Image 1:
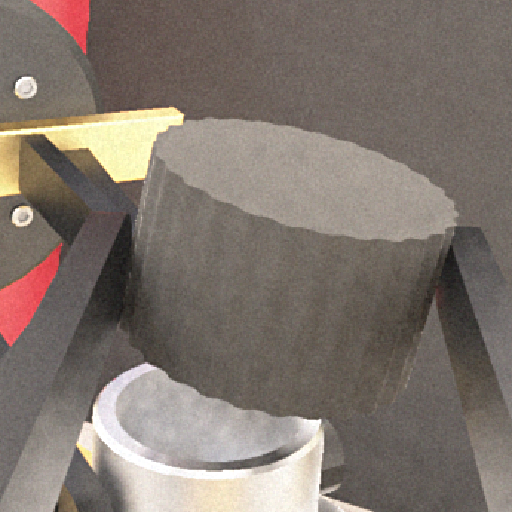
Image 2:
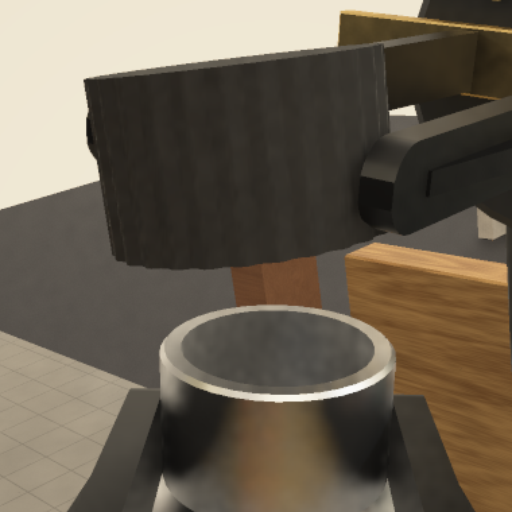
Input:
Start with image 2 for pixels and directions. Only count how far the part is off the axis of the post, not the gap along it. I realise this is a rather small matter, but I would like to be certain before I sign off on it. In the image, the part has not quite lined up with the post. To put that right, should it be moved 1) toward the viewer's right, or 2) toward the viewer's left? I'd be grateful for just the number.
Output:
1
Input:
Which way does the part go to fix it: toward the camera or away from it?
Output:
Toward the camera, 6 mm.
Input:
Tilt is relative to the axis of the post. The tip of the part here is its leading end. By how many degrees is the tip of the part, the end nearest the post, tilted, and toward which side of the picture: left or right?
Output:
8° to the right
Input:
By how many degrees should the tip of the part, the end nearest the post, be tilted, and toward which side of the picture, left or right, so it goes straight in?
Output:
8° to the left
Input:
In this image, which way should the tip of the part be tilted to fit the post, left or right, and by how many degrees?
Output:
Left, 8 degrees
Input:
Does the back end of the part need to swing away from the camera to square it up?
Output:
No
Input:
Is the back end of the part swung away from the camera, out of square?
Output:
Yes
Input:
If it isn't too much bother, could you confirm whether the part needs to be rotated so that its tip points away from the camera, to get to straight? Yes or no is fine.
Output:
Yes
